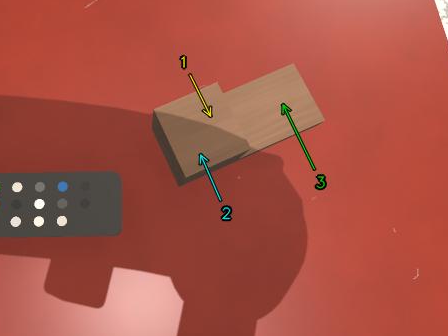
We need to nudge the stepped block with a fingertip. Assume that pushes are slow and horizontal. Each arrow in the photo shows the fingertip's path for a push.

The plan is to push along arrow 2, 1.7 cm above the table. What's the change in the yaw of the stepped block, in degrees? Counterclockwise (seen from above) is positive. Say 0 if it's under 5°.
-20
